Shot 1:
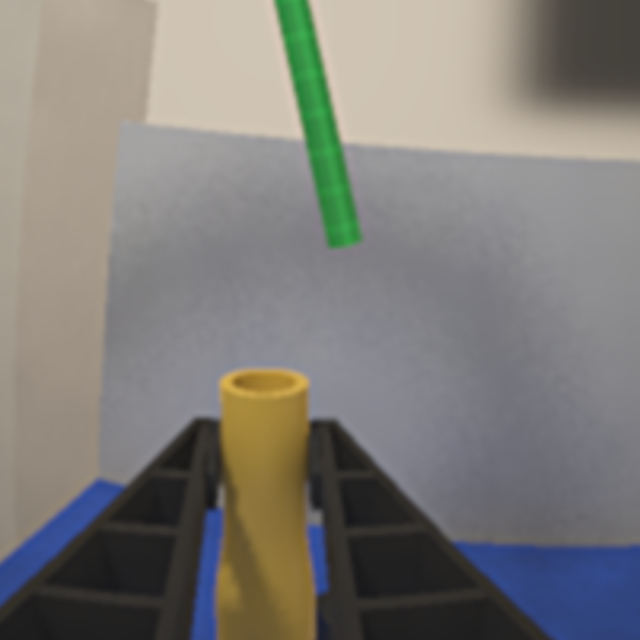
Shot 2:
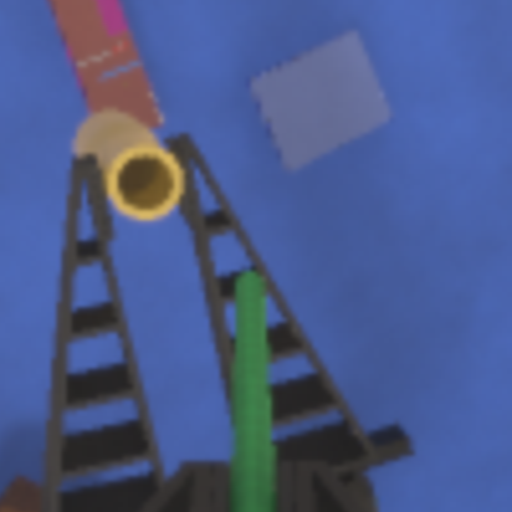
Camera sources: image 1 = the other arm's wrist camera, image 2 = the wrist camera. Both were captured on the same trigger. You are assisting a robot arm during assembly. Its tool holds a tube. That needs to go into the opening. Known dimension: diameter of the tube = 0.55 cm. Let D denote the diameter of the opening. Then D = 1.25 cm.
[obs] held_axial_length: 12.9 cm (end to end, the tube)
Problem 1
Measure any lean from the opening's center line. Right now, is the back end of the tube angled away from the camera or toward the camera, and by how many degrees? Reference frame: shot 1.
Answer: Toward the camera, 3.3 degrees

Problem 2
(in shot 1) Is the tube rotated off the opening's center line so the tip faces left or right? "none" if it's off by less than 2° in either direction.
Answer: right

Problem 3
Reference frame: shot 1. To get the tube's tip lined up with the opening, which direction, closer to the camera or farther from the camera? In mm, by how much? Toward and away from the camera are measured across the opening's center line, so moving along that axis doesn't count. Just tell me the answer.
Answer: 20 mm farther

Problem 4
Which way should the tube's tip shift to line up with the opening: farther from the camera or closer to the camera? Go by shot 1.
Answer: farther
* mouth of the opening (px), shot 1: [264, 381]
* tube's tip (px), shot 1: [345, 243]
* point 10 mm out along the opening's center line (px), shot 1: [264, 332]
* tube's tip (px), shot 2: [250, 284]
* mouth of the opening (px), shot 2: [145, 182]
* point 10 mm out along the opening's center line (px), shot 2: [151, 188]
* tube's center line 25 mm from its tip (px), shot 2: [250, 325]
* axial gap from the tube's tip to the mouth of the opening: 30 mm
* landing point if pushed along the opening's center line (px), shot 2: [222, 257]
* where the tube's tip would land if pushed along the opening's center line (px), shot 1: [343, 420]

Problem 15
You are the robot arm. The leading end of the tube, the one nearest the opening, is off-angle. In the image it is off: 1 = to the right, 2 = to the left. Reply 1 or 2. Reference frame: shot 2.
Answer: 1

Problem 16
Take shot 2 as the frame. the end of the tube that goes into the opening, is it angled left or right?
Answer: right
